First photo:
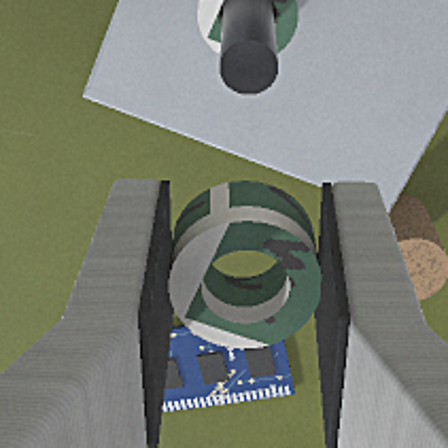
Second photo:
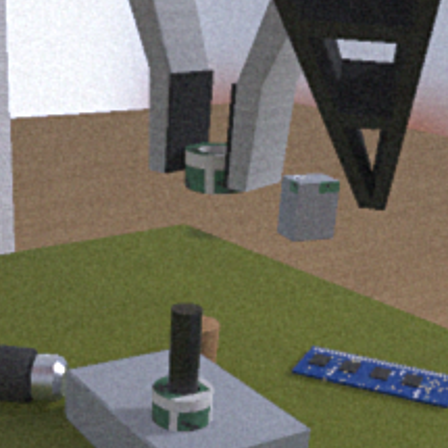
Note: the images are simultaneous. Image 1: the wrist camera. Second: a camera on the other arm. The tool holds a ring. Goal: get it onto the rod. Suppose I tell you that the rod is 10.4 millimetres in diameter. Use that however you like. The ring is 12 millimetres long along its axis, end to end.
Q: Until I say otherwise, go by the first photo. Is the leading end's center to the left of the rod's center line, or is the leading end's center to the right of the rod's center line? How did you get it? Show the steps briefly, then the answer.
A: Leading end at (243, 243), rod at (248, 67)
Gap along the axis ≈ 38.0 mm
Pushed straight on, it lands at (243, 129)
Its miss has a component of 6.3 px left
Scale that way ≈ 5.63 px/mm
Offset = 6.3 / 5.63 = 1.1 mm
Answer: Left
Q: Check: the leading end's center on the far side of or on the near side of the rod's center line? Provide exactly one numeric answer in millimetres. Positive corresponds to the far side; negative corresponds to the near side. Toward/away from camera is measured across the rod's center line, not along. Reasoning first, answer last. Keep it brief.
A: The first photo: leading end at (243, 243), rod at (248, 67)
The second photo: leading end at (217, 186), rod at (187, 308)
Let g be the gap along the axis, d the offset away from the first photo's camera, and s the offset to the right in the first photo
s ≈ -1.1 mm
In the first photo it looks 25.2 mm out along the axis: 0.37 g + 0.93 d + 0.01 s = 25.2
In the second photo it looks 38.8 mm out along the axis: 0.93 g + 0.3 d + 0.2 s = 38.8
Solving: g = 38.1 mm, d = 11.9 mm
Answer: +11.9
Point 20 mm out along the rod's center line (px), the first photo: (249, 115)
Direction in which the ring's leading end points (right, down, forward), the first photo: [-0.02, -0.43, 0.90]
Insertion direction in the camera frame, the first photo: [0.01, -0.46, 0.89]
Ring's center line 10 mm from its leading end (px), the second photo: (218, 154)
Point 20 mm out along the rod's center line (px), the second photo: (190, 249)
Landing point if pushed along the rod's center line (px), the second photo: (210, 299)
